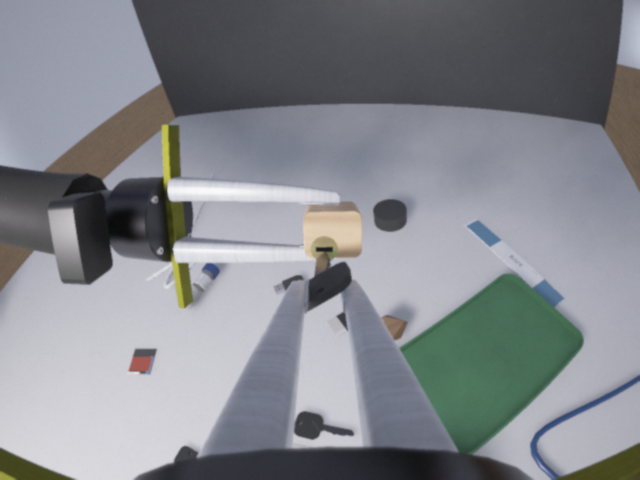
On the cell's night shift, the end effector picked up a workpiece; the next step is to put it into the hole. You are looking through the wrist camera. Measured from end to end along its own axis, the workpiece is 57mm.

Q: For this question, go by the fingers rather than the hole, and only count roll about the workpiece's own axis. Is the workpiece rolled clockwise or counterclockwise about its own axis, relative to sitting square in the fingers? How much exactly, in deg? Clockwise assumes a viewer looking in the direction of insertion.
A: counterclockwise, 32°

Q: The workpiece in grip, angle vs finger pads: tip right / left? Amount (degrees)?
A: right, 1°

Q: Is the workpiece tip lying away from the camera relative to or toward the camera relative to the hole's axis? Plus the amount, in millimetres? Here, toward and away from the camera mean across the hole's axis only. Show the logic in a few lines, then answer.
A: Tip at (324,254), hole at (324,249)
Gap along the axis ≈ 0.2 mm
Pushed straight in, it lands at (324,254)
Its miss has a component of 5.3 px away from the camera
Scale that way ≈ 1.78 px/mm
Offset = 5.3 / 1.78 = 3.0 mm
Final answer: away, 3.0 mm

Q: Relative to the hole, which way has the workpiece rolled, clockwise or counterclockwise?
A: counterclockwise
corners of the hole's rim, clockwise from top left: (315,246), (332,246), (333,251), (315,252)
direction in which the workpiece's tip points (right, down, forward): [0.03, -0.26, 0.96]
